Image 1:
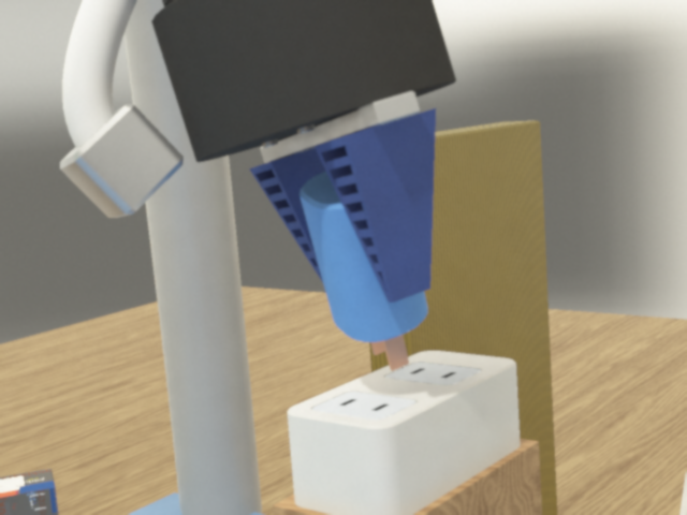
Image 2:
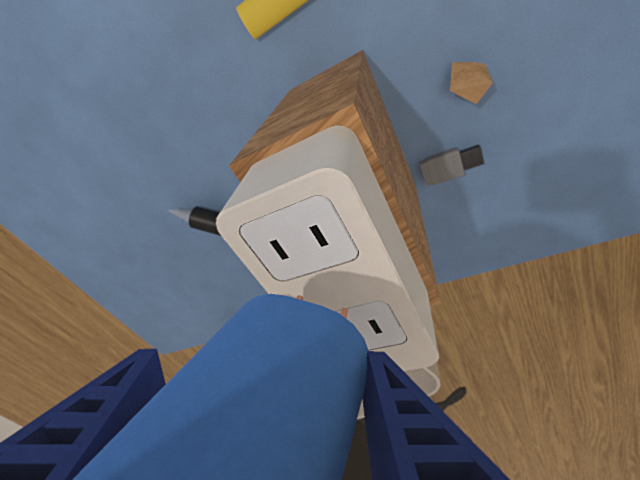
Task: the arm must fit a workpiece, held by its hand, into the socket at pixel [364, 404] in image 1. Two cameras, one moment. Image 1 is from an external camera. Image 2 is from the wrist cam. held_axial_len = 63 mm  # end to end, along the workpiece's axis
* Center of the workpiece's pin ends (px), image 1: (391, 359)
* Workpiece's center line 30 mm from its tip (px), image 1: (371, 278)
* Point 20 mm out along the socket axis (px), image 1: (359, 342)
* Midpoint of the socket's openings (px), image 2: (298, 243)
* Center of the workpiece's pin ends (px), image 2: (321, 310)
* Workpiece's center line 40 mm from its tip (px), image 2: (248, 440)
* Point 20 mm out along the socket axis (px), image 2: (282, 297)
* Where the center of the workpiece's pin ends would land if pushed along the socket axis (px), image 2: (326, 283)
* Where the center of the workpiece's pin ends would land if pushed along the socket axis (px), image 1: (393, 391)

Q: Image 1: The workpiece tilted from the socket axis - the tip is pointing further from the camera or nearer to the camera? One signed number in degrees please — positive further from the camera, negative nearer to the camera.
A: +17

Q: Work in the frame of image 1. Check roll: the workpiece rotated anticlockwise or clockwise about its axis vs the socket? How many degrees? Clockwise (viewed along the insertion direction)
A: Clockwise, 31 deg

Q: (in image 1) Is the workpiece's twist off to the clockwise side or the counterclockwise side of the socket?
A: clockwise

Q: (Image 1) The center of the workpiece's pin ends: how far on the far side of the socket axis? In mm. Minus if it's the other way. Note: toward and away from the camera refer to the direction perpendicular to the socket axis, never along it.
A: +13.2

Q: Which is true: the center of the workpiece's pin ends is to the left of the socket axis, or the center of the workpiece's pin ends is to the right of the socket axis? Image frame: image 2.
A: Right

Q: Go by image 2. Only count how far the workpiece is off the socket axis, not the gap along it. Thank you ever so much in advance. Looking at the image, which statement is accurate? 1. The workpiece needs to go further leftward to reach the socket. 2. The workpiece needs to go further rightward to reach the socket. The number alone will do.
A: 1

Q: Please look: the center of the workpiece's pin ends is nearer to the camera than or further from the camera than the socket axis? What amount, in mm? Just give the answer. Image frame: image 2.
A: Further, 12.8 mm
